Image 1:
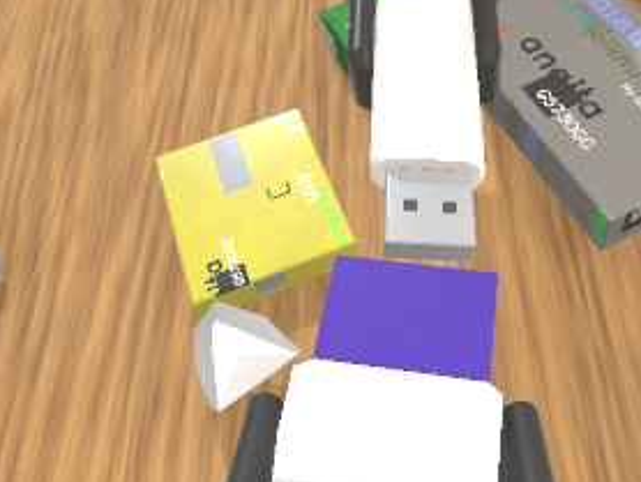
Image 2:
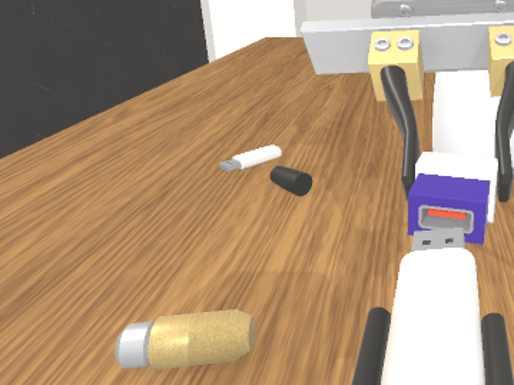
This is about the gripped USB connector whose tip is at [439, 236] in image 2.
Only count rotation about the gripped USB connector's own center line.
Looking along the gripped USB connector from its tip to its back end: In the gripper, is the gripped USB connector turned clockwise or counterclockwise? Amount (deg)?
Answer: Clockwise, 9°
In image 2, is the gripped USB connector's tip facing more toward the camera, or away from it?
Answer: Away
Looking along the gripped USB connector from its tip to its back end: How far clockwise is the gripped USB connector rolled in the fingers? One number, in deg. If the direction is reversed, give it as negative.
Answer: +9
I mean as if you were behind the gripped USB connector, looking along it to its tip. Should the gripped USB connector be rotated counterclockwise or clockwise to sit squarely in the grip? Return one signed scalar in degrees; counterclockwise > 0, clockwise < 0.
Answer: -9
